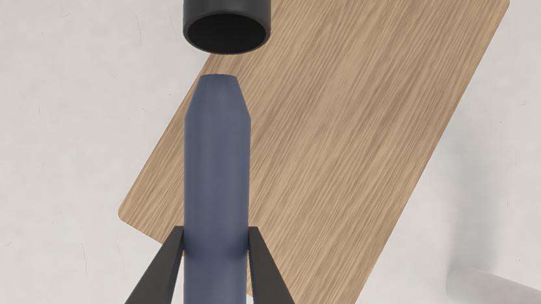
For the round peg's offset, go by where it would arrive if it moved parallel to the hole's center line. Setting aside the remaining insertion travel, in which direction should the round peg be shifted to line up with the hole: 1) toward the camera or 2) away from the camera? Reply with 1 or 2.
1

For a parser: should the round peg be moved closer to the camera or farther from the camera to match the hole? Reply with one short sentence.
It should be moved closer to the camera.

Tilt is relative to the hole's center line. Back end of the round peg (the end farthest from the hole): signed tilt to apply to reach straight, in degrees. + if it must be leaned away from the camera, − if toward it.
-10°

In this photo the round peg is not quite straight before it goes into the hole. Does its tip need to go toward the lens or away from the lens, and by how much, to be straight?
Away from the lens, 10°

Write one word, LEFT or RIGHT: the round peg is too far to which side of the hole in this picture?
LEFT
